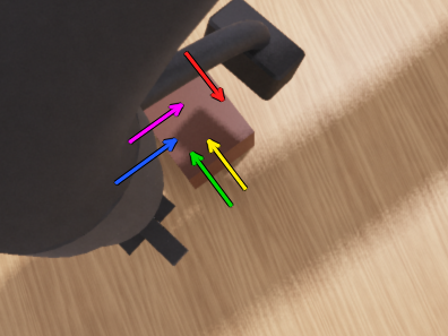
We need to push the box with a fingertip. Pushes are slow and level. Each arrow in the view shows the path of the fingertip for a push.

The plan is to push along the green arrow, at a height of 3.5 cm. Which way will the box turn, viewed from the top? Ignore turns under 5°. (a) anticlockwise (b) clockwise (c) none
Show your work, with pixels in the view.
The push goes from [230, 205] to [192, 153].
In the view, it goes mostly up.
The center of mass is at [197, 127]. Projected to the push's height, it's at [195, 122].
The push's line passes left of the center of mass.
Pushing up, left of the center of mass, turns it clockwise.
Answer: b
